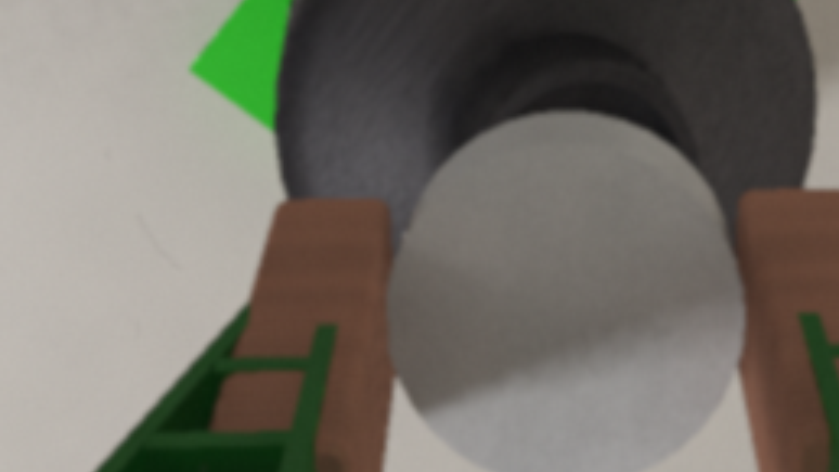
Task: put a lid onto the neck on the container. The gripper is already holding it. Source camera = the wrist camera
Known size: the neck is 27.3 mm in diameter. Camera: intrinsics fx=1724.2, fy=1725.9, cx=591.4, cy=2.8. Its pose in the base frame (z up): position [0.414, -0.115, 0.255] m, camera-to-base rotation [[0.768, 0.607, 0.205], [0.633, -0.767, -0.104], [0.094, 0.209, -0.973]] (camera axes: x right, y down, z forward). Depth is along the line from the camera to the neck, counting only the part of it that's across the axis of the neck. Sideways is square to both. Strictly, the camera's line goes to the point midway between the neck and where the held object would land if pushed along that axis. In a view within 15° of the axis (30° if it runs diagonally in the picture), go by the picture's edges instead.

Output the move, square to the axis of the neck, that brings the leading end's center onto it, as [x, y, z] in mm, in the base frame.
[3.8, 5.2, -0.4]
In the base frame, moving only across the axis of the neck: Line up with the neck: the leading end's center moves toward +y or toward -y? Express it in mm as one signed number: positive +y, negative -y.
+5.2
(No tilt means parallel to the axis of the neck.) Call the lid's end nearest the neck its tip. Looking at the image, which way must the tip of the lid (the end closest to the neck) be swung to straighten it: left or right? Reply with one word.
left
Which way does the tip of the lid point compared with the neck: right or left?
Right
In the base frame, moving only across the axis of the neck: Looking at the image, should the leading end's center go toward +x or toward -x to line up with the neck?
+x
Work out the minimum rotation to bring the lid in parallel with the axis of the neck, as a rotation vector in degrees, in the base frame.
[-6, 6, -1]
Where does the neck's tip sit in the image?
[587, 177]
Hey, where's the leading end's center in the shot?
[567, 273]
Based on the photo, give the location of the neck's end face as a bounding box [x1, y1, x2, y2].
[473, 65, 699, 288]
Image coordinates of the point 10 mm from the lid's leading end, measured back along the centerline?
[565, 307]
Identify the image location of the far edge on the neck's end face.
[636, 274]
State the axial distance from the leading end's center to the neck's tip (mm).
30.2
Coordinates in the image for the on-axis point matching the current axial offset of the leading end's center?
[631, 253]
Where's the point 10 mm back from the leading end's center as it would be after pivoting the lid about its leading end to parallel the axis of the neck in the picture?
[582, 306]
